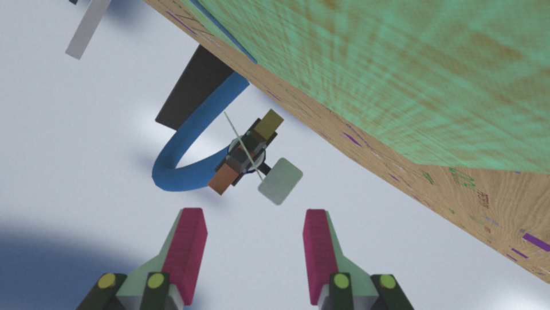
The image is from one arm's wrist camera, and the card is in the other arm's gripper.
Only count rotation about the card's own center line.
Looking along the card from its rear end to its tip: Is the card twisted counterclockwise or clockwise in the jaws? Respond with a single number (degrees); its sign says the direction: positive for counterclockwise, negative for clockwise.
+21
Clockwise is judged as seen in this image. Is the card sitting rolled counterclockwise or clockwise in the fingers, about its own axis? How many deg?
clockwise, 21 degrees
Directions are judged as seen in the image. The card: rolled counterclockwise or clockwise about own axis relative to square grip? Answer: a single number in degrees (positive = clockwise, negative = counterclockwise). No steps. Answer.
+21
